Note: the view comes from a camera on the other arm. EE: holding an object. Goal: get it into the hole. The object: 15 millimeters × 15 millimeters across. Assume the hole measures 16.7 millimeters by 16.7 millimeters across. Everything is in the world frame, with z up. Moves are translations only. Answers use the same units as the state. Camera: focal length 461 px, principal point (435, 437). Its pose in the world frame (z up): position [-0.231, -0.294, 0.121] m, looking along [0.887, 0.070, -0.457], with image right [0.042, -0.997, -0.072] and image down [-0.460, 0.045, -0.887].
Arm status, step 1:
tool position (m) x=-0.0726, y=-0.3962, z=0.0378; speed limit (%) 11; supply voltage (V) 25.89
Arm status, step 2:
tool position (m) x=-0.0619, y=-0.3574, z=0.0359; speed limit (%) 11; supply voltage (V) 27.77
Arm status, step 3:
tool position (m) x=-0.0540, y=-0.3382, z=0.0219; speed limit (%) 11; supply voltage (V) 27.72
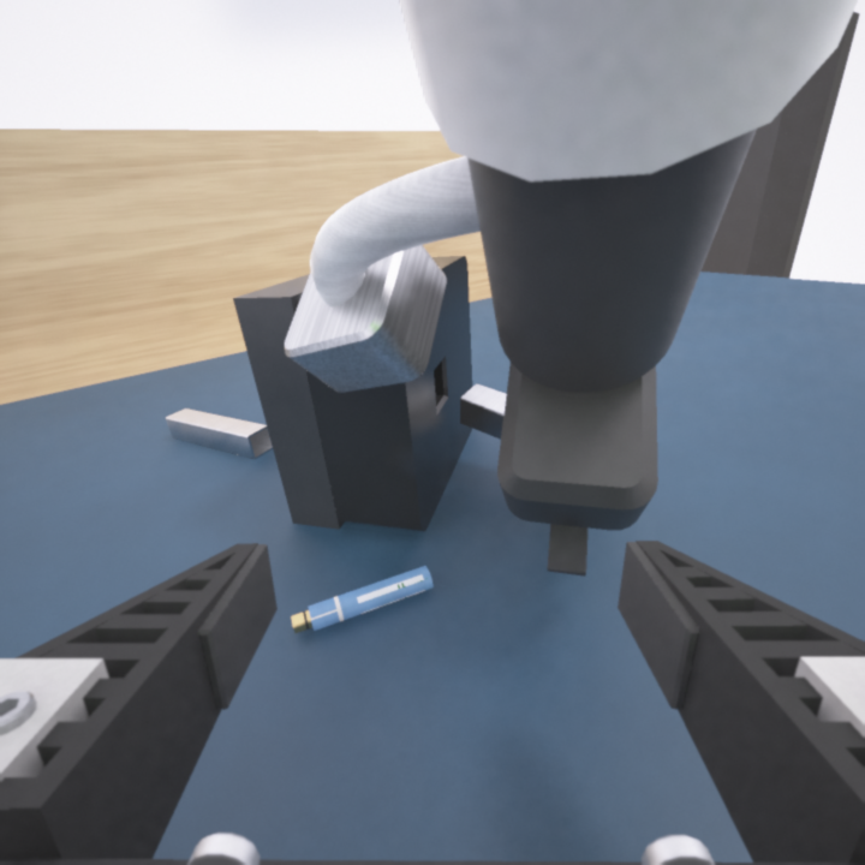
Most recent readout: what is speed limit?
11%
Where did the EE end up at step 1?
x=-0.0726, y=-0.3962, z=0.0378
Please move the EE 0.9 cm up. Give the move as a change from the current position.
x=0.0000, y=0.0000, z=0.0090
